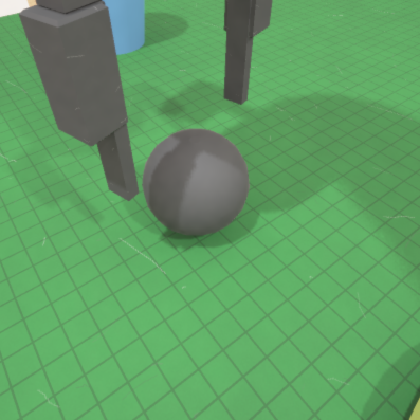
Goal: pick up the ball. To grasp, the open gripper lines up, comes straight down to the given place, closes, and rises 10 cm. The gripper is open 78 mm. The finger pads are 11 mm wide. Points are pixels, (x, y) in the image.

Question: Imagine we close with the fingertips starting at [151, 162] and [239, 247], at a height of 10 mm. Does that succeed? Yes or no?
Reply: Yes
